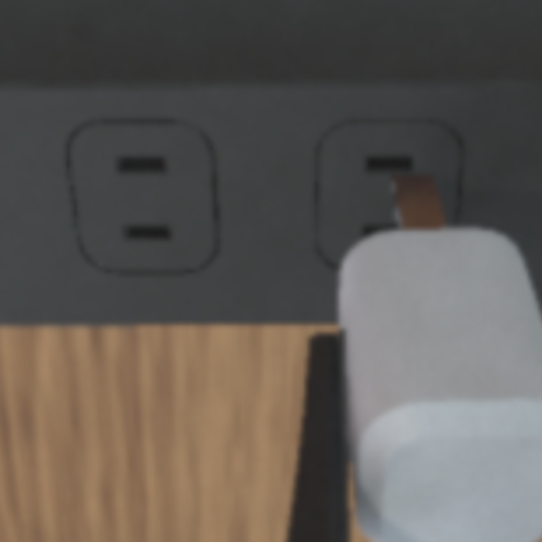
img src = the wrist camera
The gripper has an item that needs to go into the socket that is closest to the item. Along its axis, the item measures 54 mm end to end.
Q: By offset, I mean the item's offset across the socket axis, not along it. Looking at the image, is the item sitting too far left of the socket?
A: No
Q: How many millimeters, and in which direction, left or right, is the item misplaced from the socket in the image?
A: 2.9 mm, right
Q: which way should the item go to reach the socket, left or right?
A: left
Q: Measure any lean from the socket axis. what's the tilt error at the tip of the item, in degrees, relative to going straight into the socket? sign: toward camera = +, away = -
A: +5°
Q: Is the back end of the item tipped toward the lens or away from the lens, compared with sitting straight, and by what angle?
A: Away from the lens, 5°
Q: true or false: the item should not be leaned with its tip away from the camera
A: false
